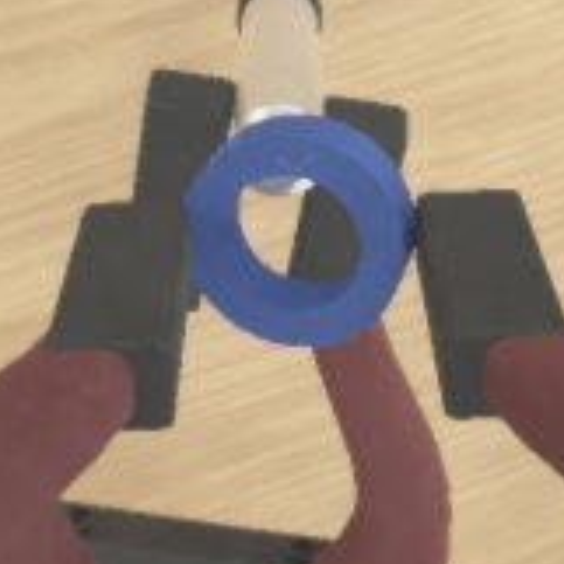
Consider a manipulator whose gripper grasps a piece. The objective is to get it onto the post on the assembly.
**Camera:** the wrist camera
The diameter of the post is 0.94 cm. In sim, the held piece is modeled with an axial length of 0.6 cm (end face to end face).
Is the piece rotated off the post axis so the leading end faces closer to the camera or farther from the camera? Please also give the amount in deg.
closer, 3°
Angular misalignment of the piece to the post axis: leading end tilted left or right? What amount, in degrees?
right, 15°
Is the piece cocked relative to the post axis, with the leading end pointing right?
yes
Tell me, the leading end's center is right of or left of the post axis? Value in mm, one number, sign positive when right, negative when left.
2.5
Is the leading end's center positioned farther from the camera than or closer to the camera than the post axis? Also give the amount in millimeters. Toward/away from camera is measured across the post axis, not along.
farther, 1.4 mm
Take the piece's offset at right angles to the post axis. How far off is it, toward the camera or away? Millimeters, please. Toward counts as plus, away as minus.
-1.4 mm
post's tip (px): (278, 155)
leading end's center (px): (307, 218)
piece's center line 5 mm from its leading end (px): (293, 240)
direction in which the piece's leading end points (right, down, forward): [0.23, -0.36, 0.90]
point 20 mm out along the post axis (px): (278, 229)
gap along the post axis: 13.5 mm
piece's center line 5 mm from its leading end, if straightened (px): (307, 238)
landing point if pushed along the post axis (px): (305, 169)
